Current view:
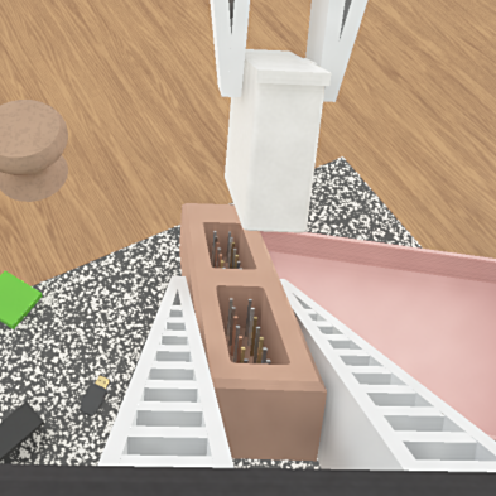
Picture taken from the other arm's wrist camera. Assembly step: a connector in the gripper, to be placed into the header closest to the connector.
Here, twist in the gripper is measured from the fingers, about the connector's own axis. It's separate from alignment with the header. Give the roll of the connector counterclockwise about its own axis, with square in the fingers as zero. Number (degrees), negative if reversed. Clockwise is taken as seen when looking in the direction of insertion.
+2.5
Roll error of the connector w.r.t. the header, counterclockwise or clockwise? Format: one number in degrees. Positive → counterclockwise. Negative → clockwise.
0.0
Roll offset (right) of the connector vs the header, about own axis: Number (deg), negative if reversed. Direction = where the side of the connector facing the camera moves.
0.0
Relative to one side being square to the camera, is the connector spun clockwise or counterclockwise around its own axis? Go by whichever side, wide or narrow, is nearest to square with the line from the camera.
counterclockwise
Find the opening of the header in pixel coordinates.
[248, 320]
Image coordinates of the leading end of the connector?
[260, 202]
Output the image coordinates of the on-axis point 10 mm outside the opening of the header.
[253, 276]
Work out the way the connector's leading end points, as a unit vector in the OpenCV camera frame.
[-0.05, 0.94, 0.34]
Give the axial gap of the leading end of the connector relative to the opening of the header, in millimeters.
25.6 mm
